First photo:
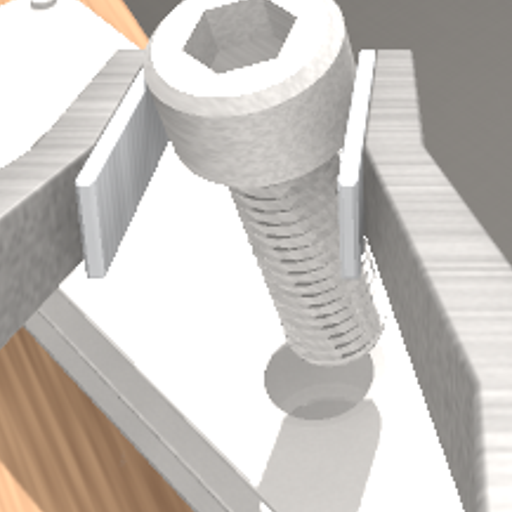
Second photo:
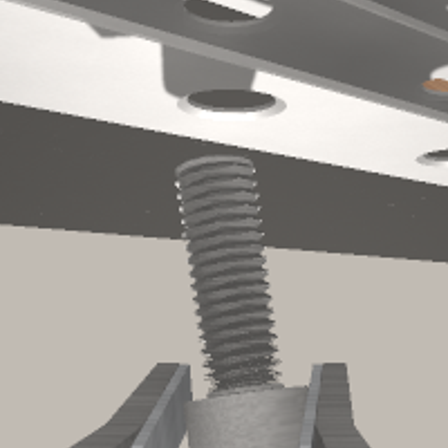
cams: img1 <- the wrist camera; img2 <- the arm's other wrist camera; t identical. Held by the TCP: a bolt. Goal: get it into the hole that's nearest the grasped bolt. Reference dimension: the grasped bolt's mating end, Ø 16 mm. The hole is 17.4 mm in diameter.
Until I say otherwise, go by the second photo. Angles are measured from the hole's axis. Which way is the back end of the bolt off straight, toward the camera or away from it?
Toward the camera, by 4°.
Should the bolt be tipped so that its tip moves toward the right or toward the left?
Its tip should move toward the right.
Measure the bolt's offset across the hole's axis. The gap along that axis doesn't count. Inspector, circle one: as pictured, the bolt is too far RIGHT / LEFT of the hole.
Left
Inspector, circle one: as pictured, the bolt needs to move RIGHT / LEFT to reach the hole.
Right
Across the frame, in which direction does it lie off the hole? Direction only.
left
